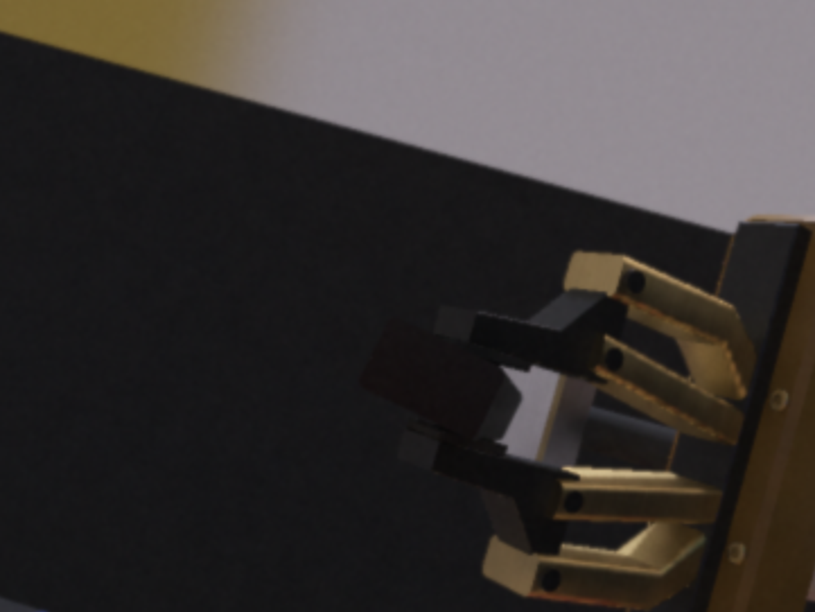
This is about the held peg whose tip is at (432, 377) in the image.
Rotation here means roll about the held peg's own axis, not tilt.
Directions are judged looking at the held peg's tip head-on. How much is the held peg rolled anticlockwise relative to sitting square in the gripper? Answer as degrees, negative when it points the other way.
-10

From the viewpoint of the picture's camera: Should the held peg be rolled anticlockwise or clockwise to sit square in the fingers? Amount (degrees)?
10° anticlockwise
